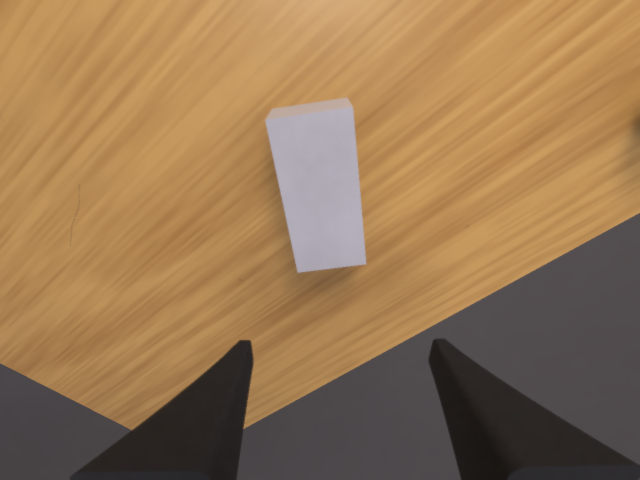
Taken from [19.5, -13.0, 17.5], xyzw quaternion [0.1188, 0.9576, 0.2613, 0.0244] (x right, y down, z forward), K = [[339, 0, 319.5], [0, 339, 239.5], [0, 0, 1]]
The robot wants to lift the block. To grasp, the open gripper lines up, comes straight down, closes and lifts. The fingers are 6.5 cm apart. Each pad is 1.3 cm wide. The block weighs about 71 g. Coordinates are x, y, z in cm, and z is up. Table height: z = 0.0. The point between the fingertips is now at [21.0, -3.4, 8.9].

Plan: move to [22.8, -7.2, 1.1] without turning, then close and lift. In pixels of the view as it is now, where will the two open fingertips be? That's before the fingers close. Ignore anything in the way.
[216, 186] and [343, 186]

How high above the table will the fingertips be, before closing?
1.1 cm

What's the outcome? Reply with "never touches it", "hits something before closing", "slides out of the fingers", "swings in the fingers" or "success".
hits something before closing

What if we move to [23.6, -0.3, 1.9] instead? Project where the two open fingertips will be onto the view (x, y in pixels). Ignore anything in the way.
[246, 301] and [355, 300]

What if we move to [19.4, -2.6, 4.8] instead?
[302, 288] and [439, 288]

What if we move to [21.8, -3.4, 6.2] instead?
[244, 305] and [393, 304]

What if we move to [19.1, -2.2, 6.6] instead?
[310, 319] and [459, 318]
